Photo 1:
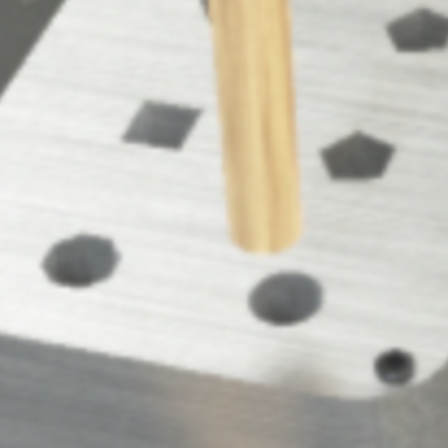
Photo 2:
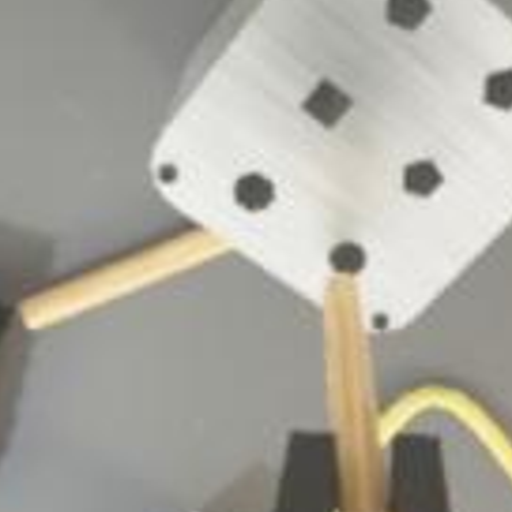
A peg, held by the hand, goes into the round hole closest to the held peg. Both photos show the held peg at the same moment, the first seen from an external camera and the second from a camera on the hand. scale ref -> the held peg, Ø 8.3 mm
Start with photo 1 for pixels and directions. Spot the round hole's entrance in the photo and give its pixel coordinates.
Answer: (286, 298)

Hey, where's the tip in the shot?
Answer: (265, 229)

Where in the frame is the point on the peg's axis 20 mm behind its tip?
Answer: (255, 89)

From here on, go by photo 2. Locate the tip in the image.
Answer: (341, 290)

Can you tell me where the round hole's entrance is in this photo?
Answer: (347, 259)

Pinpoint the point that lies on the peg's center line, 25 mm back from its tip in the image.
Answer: (347, 355)

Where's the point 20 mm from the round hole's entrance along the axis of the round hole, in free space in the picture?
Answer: (347, 305)

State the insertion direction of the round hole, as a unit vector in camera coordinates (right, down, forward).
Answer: [-0.02, -0.57, 0.82]

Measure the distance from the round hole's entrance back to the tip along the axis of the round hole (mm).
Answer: 12

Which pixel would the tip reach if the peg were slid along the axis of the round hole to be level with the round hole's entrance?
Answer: (341, 263)

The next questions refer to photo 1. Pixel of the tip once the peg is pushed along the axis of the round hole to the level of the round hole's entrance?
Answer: (276, 307)

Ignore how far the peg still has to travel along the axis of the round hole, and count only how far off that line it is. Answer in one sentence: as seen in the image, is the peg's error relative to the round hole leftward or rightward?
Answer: Its error is leftward.

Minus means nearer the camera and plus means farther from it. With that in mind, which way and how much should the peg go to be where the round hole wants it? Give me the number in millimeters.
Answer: +1 mm

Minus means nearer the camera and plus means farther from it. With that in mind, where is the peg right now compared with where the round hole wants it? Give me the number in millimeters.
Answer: -1 mm

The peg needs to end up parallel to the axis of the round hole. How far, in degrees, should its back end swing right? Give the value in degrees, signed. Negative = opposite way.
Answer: -3

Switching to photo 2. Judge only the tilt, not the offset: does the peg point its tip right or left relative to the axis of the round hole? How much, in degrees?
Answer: 3° left
